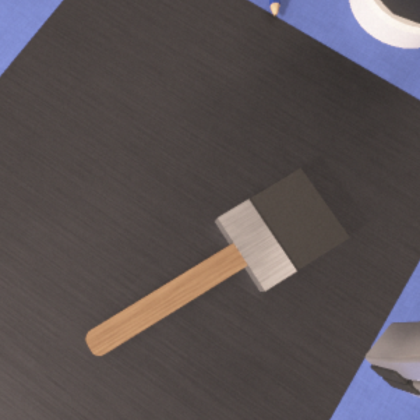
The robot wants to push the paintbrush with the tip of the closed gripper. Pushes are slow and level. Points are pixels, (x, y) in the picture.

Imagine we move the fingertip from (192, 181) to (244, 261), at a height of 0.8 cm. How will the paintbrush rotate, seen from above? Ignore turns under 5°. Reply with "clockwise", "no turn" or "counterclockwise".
no turn
